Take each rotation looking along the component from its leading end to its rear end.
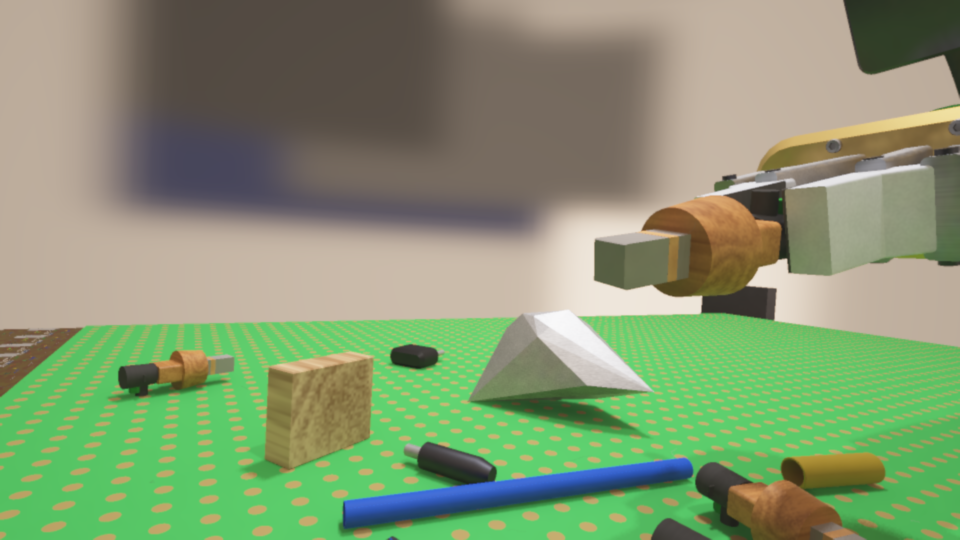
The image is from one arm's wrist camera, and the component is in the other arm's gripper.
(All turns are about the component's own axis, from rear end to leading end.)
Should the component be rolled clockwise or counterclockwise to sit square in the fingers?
Counterclockwise
